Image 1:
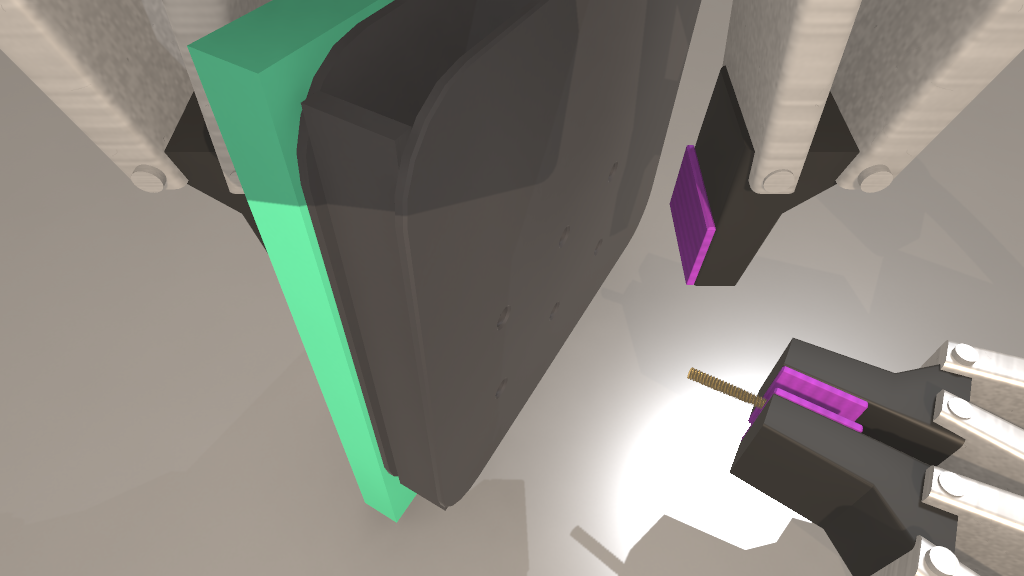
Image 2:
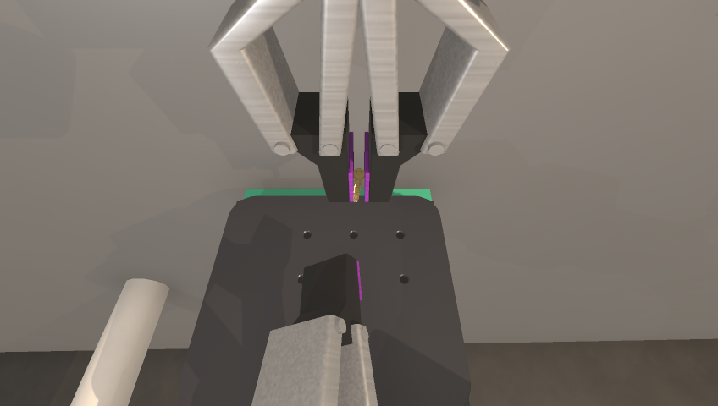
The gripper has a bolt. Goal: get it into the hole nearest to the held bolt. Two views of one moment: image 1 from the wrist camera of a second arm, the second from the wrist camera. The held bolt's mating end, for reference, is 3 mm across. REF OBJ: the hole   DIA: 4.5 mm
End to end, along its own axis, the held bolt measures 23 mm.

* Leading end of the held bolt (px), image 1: x=689, y=372
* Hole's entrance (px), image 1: x=554, y=310
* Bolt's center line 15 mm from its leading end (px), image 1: x=754, y=400
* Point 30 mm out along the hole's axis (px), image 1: x=667, y=362
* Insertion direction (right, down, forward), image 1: [-0.87, -0.40, 0.30]
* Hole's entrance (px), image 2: x=353, y=234
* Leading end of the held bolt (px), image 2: x=355, y=199
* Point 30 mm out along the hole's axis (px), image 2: x=352, y=203
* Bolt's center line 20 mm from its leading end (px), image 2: x=358, y=176
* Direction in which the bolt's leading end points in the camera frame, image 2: [-0.08, 0.45, 0.89]
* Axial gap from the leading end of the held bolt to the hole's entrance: 35.6 mm
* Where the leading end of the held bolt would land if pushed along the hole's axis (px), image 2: x=355, y=237
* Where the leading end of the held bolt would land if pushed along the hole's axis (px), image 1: x=552, y=309
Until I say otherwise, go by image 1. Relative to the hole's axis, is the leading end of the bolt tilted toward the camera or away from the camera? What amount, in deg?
Away, 10°
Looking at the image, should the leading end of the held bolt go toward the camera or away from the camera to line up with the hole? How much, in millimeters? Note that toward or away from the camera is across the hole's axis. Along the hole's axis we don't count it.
Away, 2.3 mm
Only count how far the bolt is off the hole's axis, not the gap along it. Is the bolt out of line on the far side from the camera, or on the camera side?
On the camera side, 2.3 mm.
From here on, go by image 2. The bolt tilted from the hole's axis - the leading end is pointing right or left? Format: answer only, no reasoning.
Left
